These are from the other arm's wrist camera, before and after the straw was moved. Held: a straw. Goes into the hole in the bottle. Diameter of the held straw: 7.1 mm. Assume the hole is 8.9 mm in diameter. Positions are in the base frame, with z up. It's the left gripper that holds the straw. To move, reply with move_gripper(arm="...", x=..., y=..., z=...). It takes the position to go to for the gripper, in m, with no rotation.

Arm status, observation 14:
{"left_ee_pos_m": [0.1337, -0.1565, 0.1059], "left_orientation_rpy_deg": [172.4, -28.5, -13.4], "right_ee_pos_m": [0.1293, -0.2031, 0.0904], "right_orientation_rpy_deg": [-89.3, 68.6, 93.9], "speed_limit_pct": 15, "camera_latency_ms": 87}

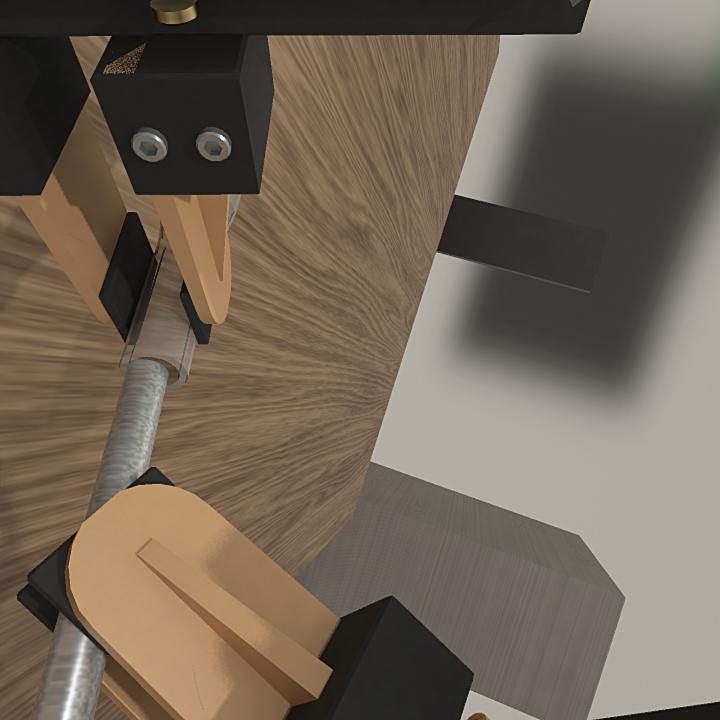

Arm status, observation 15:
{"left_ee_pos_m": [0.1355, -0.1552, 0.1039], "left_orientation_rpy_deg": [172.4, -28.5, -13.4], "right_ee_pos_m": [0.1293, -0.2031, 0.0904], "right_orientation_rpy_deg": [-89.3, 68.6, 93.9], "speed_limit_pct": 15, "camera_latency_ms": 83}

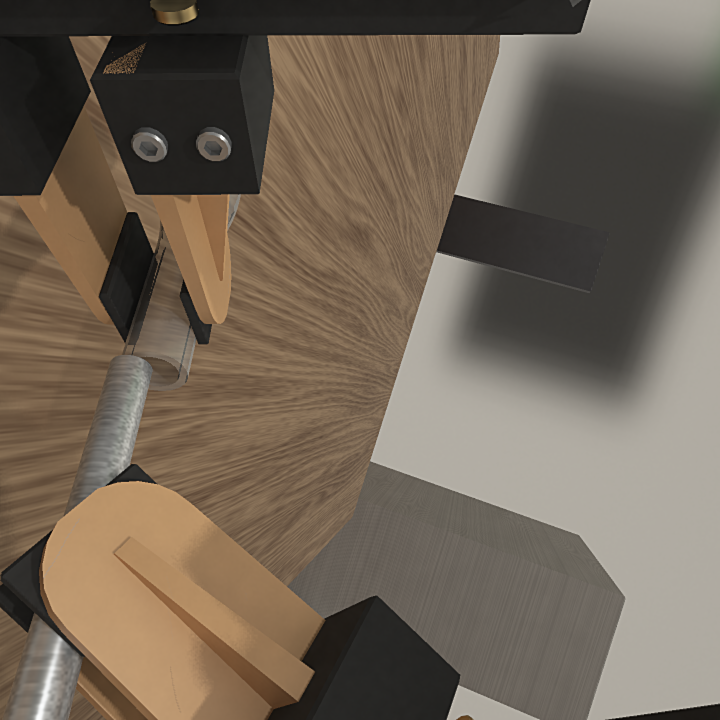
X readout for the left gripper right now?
0.1355

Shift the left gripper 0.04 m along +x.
move_gripper(arm="left", x=0.1755, y=-0.1552, z=0.1039)

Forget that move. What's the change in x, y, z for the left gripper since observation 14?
[0.0018, 0.0013, -0.0020]

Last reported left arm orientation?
[172.4, -28.5, -13.4]
